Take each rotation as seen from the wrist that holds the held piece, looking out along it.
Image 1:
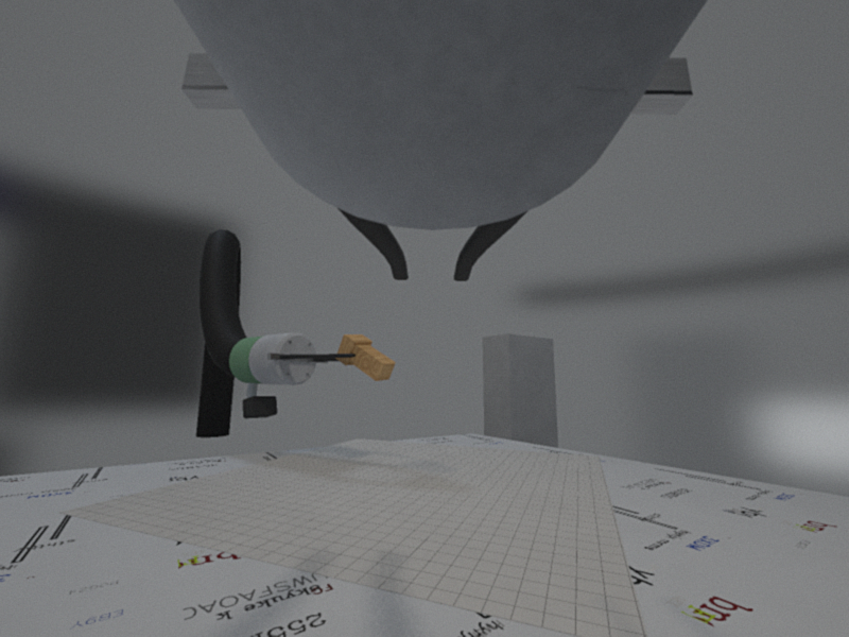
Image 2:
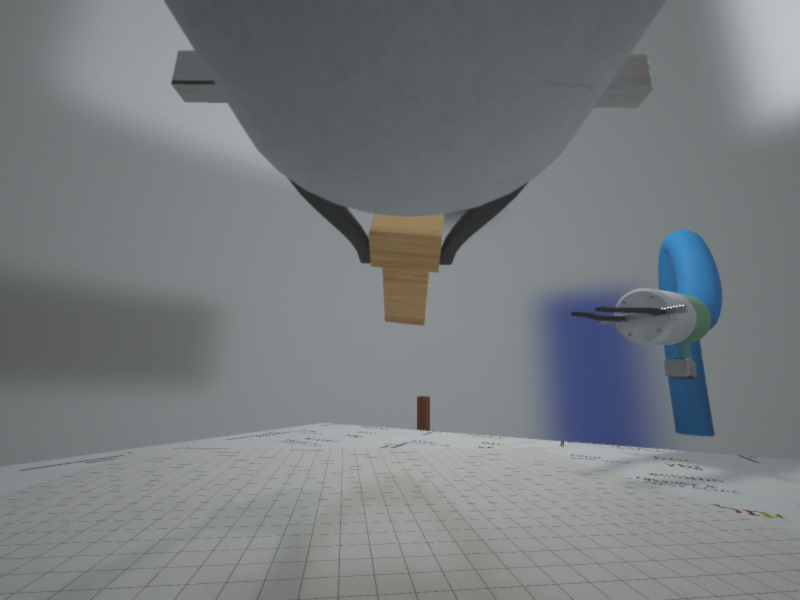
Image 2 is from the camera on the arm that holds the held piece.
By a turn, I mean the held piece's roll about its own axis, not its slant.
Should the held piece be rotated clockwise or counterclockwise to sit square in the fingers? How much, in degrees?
Counterclockwise, 6°

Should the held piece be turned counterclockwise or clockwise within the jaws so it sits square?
Counterclockwise

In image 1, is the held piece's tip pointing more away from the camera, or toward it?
Toward
